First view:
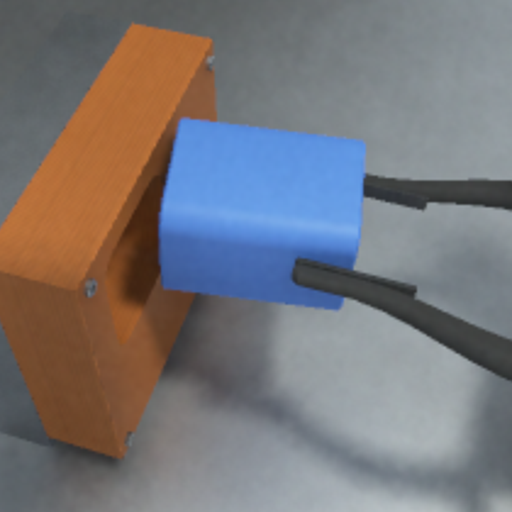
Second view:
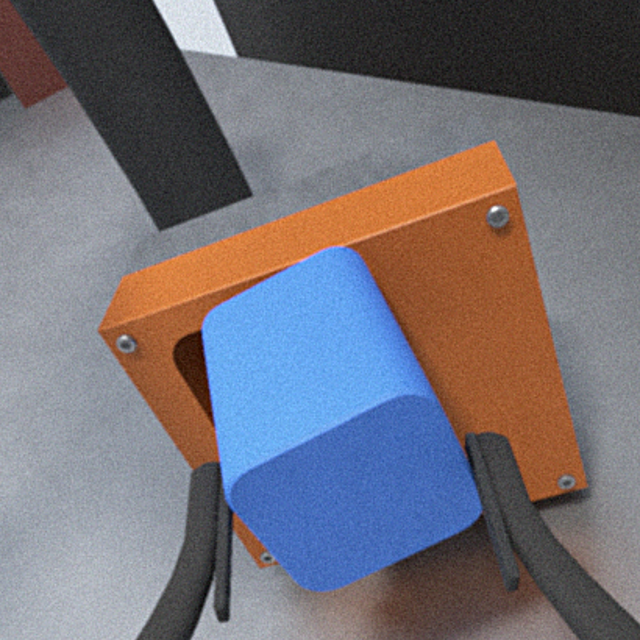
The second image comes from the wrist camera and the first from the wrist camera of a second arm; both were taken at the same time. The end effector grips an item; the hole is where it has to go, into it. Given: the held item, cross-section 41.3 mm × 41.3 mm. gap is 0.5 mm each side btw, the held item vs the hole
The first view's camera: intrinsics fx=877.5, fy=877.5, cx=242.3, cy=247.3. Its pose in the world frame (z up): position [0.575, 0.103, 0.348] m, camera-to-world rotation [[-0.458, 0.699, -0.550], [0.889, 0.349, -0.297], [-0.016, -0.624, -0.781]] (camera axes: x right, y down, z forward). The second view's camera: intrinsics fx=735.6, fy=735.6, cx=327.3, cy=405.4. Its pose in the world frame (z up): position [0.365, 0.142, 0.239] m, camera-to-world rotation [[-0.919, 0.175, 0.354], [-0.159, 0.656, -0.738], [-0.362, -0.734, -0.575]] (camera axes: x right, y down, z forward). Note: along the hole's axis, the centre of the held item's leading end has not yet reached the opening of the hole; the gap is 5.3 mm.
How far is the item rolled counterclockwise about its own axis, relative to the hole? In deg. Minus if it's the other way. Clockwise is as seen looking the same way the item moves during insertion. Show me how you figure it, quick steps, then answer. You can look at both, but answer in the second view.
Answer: Across its leading end, its midline runs from (236, 379) to (381, 304)
Matched to the hole, that would run from (234, 375) to (383, 308)
So it's rolled about 4° counterclockwise
So: +4

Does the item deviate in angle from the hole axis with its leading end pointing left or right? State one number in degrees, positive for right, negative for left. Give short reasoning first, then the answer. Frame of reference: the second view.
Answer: Leading end at (308, 342)
50 mm back along its center line: (356, 483)
If it were straight, that would be at (300, 487)
The difference has a component of 56.0 px right
At about 5.24 px/mm, that's 56.0 / 5.24 = 10.7 mm
Its back end leans asin(10.7 / 50) = 12° that way, so its leading end points left
So: -12

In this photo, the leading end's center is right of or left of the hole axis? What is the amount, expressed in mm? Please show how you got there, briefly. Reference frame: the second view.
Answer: Leading end at (308, 342), hole at (271, 382)
Gap along the axis ≈ 5.3 mm
Pushed straight in, it lands at (309, 330)
Its miss has a component of 32.6 px right
Scale that way ≈ 3.92 px/mm
Offset = 32.6 / 3.92 = 8.3 mm
So: right, 8.3 mm

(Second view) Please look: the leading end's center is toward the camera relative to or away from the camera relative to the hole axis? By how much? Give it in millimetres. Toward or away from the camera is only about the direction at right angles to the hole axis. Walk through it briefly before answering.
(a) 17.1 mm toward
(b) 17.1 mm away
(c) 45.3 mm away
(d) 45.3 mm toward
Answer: The second view: leading end at (308, 342), hole at (271, 382)
The first view: leading end at (171, 204), hole at (139, 260)
Let g be the gap along the axis, d the offset away from the second view's camera, and s the offset to the right in the second view
s ≈ 8.3 mm
In the second view it looks -10.7 mm out along the axis: 0.6 g + 0.8 d - 0.03 s = -10.7
In the first view it looks 4.8 mm out along the axis: 0.95 g + 0.15 d + 0.27 s = 4.8
Solving: g = 5.4 mm, d = -17.1 mm
So: a

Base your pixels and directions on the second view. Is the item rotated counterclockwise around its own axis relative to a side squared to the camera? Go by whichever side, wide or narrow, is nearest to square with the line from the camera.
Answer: yes

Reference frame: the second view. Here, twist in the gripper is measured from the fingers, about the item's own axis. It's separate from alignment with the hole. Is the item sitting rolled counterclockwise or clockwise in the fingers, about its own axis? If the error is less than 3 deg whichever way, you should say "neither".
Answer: counterclockwise

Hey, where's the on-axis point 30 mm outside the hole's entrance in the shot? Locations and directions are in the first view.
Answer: (233, 284)

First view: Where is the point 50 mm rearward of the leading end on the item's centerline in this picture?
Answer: (335, 224)

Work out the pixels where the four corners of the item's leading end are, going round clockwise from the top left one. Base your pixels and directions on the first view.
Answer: (181, 110), (181, 192), (161, 293), (158, 218)

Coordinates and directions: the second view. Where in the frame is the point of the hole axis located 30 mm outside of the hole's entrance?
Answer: (262, 459)

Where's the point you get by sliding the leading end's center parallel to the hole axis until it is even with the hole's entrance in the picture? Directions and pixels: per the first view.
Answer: (154, 200)
